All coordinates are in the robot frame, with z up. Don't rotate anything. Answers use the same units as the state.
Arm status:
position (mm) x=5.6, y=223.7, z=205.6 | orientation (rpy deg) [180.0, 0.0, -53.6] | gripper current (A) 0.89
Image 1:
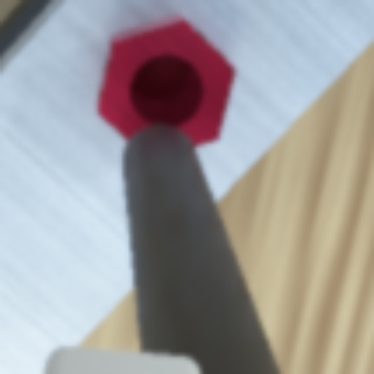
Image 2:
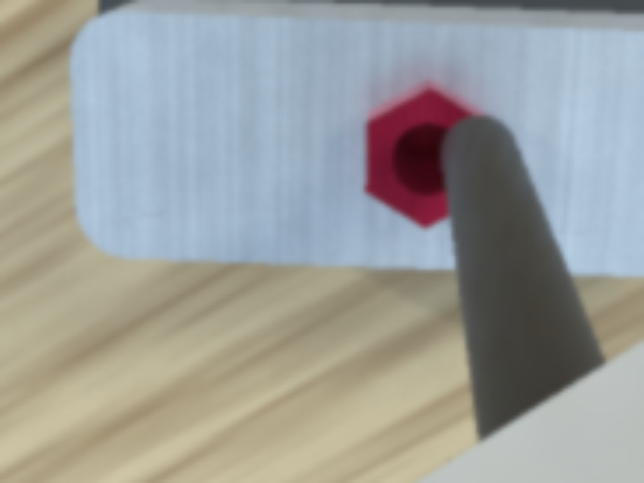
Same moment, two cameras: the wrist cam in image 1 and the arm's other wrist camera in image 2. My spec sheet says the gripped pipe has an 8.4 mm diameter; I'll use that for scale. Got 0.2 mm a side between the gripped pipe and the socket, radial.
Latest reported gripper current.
0.89 A

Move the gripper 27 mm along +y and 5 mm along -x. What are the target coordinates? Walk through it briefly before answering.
Now at x=5.6, y=223.7, z=205.6
Move by x=-5.0, y=27.0, z=0.0
x: 5.6 - 5.0 = 0.6
y: 223.7 + 27.0 = 250.7
z: 205.6 + 0.0 = 205.6
Answer: x=0.6, y=250.7, z=205.6
